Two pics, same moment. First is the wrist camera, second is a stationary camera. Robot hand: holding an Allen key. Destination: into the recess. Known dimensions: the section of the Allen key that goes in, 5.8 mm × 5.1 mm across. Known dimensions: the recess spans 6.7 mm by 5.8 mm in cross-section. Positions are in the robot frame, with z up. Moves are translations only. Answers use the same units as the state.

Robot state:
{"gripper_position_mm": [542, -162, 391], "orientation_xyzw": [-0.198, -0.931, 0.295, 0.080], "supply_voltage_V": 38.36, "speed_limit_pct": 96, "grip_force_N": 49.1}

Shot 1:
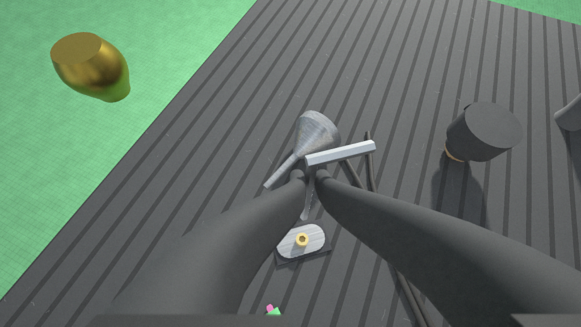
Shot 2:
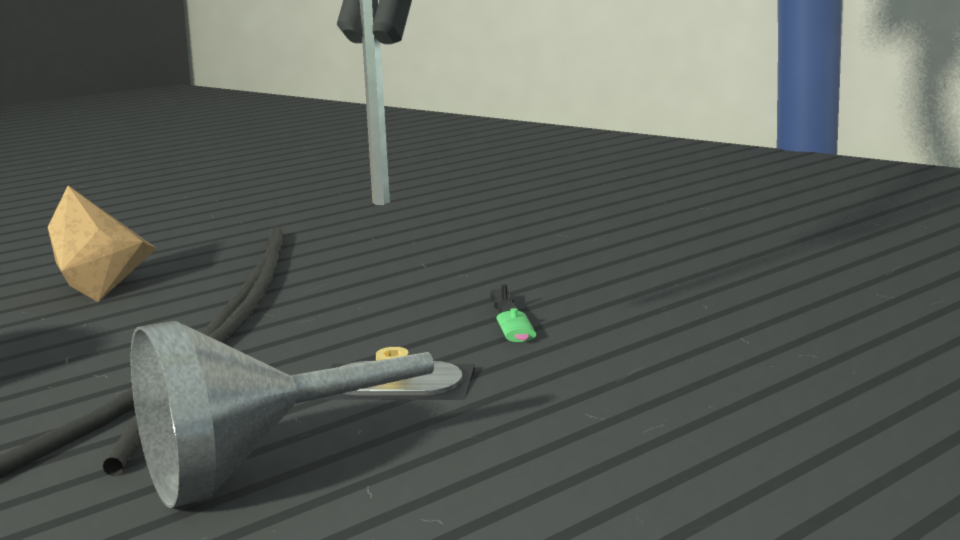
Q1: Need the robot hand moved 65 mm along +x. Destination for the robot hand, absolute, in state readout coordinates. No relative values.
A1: [607, -162, 391]
